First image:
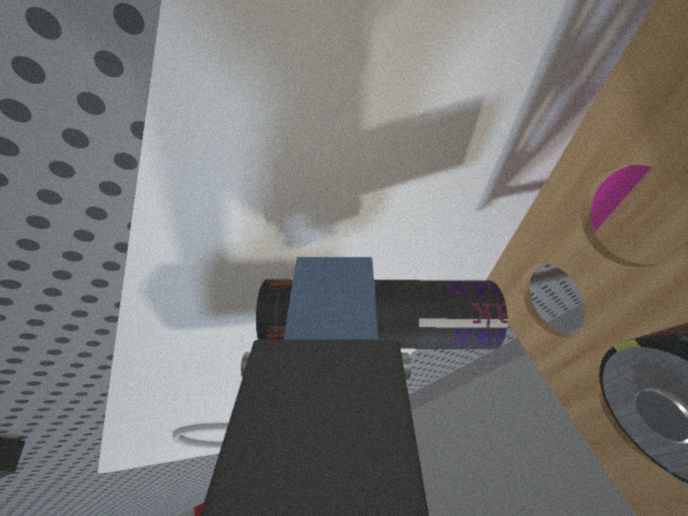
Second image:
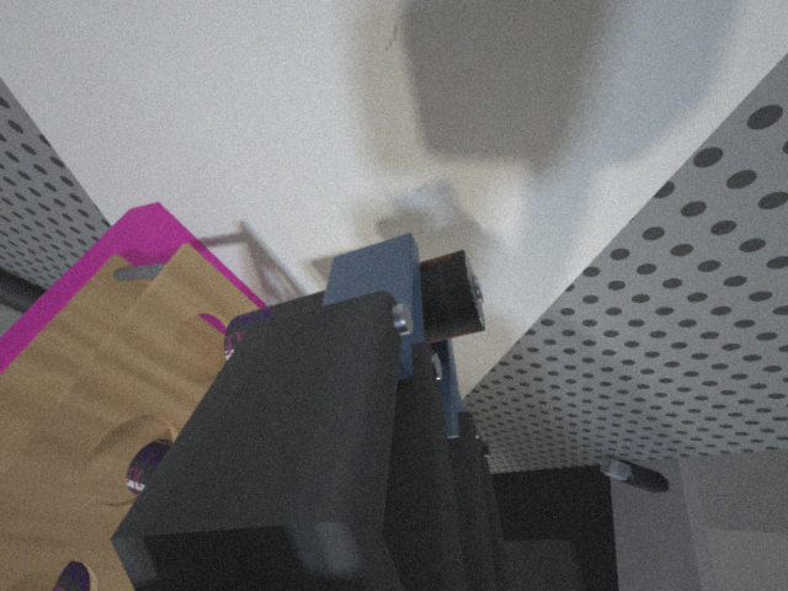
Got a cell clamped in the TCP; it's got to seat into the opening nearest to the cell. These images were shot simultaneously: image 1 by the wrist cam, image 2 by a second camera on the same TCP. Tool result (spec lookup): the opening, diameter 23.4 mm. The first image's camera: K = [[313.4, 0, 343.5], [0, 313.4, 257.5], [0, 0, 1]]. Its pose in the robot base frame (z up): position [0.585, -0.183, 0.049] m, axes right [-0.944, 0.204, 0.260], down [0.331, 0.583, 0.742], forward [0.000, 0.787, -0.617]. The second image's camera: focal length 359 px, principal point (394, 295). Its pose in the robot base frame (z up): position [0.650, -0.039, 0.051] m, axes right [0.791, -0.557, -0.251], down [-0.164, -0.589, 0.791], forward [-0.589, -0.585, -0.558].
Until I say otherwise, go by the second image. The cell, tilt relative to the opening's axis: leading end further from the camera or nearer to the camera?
nearer
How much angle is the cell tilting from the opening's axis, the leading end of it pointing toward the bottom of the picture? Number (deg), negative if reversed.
14
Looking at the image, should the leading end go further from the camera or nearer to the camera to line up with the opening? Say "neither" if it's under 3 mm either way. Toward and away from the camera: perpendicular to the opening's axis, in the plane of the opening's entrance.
neither
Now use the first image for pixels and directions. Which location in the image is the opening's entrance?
(550, 299)
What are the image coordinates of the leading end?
(491, 314)
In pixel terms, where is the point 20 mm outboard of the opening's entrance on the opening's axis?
(494, 314)
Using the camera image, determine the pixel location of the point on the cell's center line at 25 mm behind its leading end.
(410, 313)
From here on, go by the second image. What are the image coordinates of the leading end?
(249, 347)
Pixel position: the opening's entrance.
(206, 347)
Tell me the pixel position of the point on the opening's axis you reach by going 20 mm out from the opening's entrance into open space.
(249, 350)
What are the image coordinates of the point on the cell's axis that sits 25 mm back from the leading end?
(320, 329)
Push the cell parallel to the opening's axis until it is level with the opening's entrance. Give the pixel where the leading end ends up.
(205, 345)
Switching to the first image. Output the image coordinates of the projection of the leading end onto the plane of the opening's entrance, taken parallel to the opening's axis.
(547, 299)
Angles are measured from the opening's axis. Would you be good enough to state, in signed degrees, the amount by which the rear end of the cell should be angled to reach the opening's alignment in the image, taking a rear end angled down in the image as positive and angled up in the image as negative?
+14°
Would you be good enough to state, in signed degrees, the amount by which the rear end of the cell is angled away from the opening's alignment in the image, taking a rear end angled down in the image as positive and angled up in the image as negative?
-14°
